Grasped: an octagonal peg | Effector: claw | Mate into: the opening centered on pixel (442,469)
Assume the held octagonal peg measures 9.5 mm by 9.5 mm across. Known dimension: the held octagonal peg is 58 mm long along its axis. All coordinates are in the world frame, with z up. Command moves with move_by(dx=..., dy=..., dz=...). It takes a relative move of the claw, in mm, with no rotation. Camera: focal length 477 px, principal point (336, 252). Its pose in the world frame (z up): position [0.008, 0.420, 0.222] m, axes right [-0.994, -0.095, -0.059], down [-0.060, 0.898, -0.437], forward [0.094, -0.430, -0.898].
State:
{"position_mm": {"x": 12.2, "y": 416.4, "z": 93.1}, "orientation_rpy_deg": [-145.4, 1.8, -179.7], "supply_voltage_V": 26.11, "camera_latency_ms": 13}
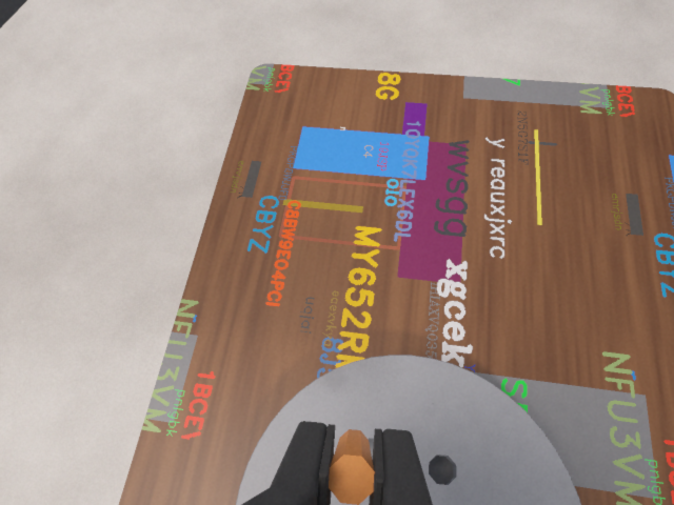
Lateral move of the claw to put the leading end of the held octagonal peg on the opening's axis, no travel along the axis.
move_by(dx=-33.3, dy=3.4, dz=0.0)

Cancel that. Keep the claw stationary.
move_by(dx=0.0, dy=0.0, dz=0.0)
